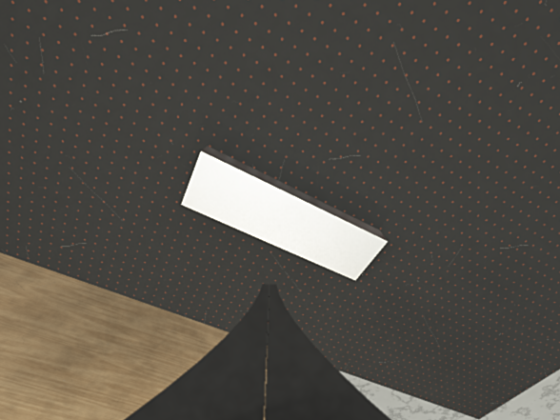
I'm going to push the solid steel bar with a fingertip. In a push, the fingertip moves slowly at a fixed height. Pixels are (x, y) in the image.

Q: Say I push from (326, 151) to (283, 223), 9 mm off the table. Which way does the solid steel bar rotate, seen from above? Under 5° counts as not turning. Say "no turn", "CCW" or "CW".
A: no turn
